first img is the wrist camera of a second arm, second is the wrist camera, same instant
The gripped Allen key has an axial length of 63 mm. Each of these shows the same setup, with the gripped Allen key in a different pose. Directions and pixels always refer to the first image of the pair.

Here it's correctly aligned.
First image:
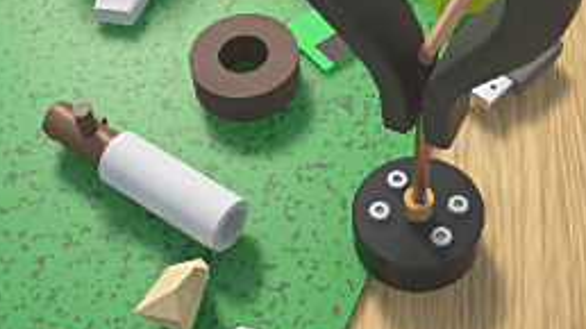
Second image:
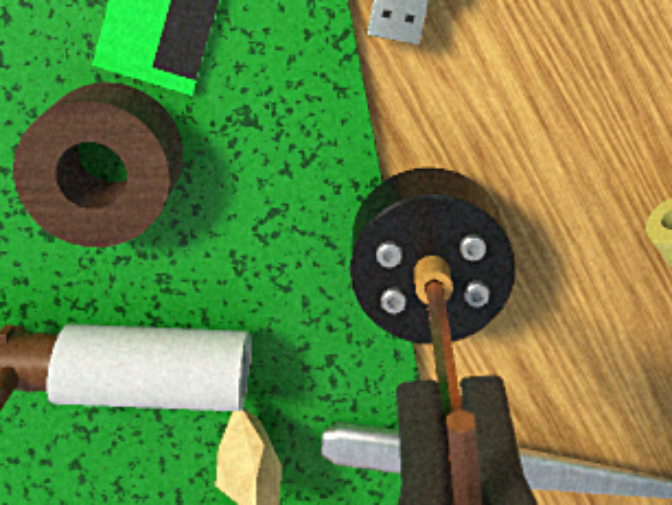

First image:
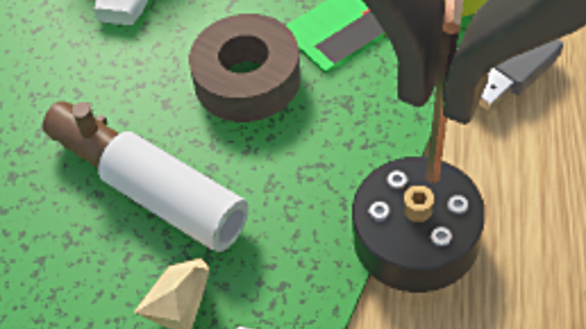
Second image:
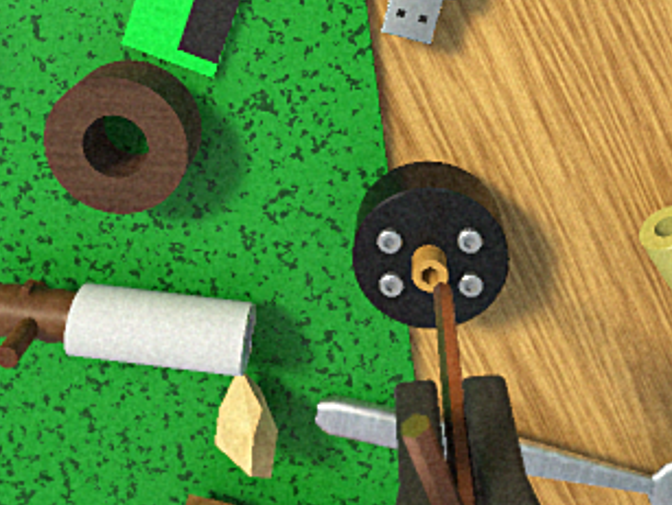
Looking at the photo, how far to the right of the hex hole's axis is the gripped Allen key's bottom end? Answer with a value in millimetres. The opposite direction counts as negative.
3.2
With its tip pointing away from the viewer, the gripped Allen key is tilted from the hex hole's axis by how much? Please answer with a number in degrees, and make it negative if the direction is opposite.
-0.9
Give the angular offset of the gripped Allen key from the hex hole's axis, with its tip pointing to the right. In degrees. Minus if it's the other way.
-1.2
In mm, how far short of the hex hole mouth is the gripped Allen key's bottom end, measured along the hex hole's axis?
8.4 mm

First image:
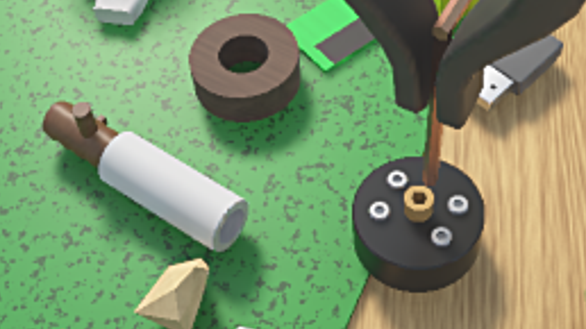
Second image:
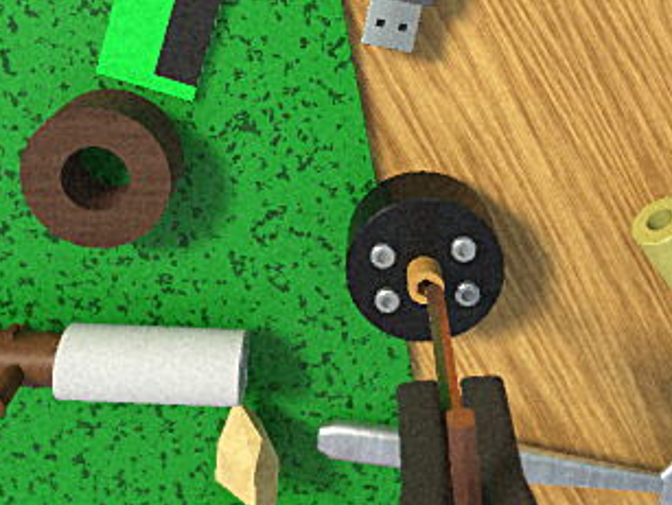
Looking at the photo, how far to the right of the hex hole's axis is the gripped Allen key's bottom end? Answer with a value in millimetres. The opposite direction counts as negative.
2.6
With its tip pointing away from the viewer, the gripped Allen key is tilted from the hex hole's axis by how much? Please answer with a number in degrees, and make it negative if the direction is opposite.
-0.7
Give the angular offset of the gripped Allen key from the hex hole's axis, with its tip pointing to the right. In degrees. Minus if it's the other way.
-0.3
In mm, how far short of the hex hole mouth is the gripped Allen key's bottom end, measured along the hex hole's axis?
5.5 mm
